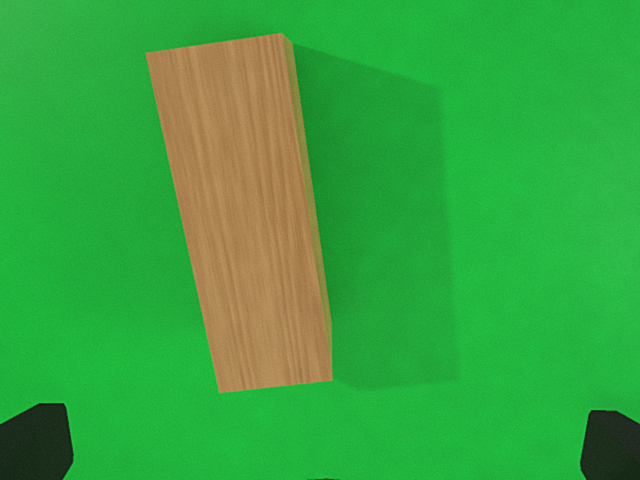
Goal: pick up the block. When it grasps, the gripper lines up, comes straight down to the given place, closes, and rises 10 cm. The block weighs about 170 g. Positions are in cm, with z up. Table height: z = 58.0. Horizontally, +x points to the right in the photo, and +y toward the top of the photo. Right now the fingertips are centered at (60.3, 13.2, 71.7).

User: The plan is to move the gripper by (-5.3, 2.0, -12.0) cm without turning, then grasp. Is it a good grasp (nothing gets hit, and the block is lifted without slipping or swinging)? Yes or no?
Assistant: Yes

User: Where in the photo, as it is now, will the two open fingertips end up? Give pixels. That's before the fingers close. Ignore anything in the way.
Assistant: (70, 204) and (326, 206)

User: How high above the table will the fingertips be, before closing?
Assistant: 1.7 cm

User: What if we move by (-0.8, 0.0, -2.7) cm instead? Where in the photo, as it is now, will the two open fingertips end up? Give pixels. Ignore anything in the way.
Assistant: (88, 363) and (503, 368)

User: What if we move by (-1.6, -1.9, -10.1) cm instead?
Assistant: (155, 310) and (420, 313)
